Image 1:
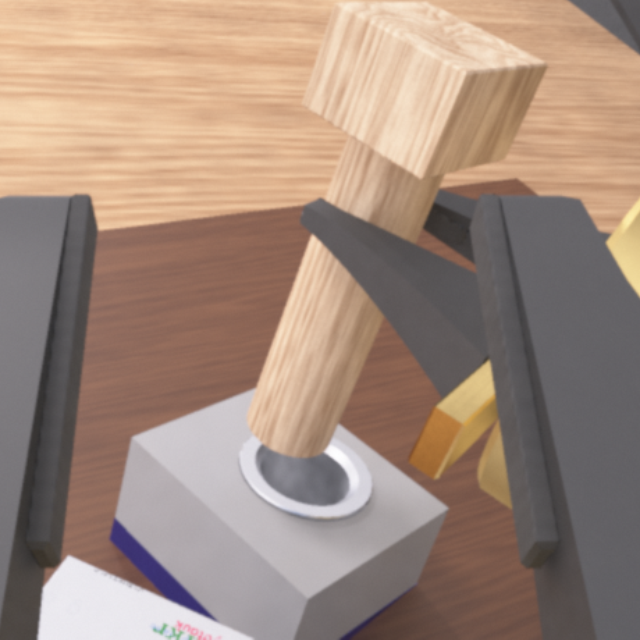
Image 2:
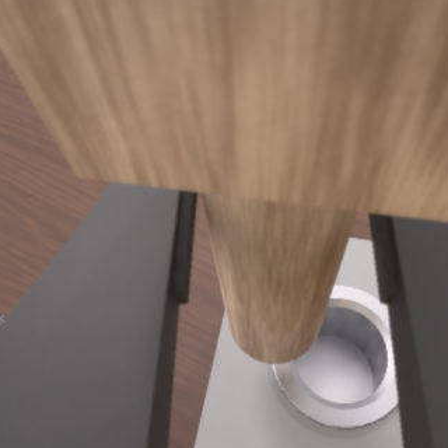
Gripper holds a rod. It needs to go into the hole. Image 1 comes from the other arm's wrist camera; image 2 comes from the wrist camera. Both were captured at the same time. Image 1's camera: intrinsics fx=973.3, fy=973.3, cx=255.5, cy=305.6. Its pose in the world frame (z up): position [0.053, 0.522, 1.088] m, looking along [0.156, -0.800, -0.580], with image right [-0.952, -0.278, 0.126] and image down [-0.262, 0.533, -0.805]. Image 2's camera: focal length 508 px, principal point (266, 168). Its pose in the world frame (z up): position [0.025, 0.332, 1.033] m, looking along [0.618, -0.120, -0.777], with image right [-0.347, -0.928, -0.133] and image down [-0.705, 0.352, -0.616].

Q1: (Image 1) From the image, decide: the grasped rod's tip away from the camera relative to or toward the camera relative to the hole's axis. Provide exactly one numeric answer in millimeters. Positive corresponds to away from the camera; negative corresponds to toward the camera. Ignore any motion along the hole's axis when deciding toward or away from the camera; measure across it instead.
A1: -17.8
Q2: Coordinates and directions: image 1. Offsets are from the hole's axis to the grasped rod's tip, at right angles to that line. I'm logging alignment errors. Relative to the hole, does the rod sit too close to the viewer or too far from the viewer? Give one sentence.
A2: It sits too close to the viewer.
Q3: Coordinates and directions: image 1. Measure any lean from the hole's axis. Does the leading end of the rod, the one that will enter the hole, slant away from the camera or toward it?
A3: away
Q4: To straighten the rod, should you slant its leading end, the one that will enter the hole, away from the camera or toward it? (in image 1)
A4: toward
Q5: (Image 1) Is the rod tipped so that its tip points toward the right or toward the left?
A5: Its tip points toward the left.
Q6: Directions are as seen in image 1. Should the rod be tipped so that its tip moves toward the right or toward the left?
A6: Its tip should move toward the right.
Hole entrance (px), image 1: (307, 468)
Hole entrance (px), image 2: (341, 350)
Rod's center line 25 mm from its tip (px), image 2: (276, 278)
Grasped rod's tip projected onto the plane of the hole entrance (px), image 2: (273, 347)
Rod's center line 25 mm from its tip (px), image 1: (317, 354)
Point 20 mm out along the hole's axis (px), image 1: (324, 415)
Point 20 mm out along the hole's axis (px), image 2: (350, 325)
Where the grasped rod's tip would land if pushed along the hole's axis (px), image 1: (267, 496)
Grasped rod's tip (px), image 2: (274, 314)
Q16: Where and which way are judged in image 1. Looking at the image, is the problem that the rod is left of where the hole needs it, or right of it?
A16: It's left of it.
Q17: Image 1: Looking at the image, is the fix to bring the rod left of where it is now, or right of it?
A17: The fix is to bring it right.
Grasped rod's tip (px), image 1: (288, 427)
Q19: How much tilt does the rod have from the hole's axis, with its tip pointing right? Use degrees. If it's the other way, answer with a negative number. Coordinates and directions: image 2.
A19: -1
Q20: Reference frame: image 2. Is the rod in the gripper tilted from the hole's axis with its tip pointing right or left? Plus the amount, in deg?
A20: Left, 1 degree
